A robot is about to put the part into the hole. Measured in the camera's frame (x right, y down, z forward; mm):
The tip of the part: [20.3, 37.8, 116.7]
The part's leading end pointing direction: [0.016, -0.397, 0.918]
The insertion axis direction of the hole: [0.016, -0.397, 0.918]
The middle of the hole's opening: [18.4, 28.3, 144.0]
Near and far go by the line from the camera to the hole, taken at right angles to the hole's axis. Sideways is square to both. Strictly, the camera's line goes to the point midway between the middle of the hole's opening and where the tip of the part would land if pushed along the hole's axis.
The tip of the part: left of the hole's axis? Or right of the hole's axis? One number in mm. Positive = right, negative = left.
2.7

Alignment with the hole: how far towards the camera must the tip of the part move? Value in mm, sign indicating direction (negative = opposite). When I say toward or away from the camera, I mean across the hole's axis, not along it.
-1.6

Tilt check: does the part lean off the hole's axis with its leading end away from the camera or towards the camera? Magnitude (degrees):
0°
